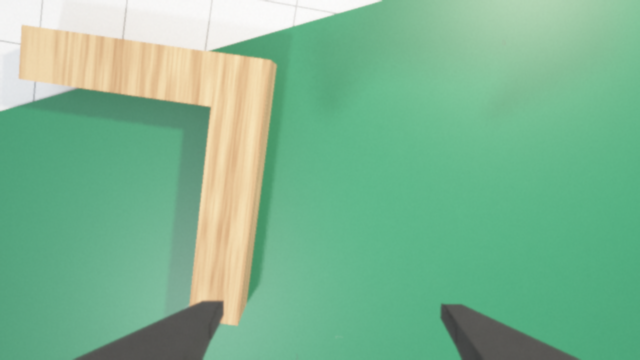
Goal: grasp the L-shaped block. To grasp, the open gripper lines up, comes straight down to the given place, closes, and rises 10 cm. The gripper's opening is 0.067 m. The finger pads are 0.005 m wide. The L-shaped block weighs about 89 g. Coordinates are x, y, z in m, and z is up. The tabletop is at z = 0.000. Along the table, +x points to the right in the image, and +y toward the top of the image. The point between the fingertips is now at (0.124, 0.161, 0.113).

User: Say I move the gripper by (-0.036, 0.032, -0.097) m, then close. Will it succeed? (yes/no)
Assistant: yes

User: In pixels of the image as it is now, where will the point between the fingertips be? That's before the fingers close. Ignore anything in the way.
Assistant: (255, 167)

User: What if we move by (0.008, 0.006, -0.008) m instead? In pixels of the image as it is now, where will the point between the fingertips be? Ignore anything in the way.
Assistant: (355, 282)

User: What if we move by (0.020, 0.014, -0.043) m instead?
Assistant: (382, 231)

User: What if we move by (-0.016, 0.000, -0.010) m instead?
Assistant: (282, 297)

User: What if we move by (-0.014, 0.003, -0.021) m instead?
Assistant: (290, 278)
